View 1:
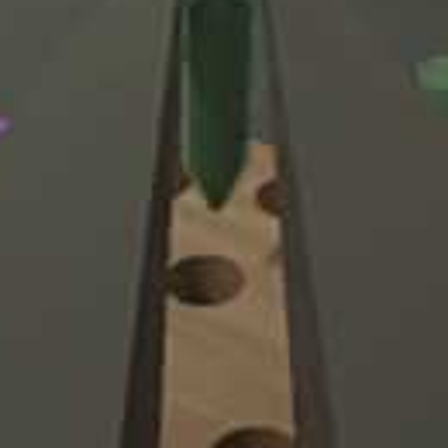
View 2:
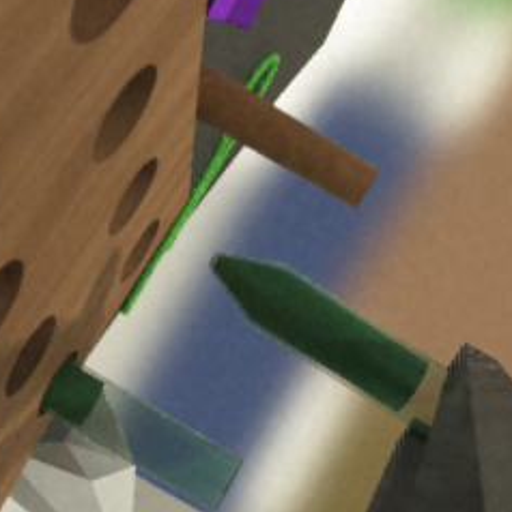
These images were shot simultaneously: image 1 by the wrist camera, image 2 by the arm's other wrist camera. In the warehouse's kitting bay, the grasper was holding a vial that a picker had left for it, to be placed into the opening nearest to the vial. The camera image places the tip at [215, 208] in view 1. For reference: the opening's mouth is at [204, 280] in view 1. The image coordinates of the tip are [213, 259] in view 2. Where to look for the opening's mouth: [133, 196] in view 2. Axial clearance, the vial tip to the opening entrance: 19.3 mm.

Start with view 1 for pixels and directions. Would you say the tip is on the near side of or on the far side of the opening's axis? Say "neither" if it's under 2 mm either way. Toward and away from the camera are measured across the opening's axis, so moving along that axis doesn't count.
neither
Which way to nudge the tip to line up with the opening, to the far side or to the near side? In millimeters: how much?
0.1 mm to the near side
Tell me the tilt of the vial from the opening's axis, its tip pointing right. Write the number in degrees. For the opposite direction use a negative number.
-2
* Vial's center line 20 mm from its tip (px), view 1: [217, 127]
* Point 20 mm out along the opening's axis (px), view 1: [202, 206]
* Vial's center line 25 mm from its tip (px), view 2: [323, 330]
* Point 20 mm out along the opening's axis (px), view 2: [222, 249]
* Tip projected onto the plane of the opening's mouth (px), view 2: [127, 208]
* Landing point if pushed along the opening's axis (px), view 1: [216, 279]
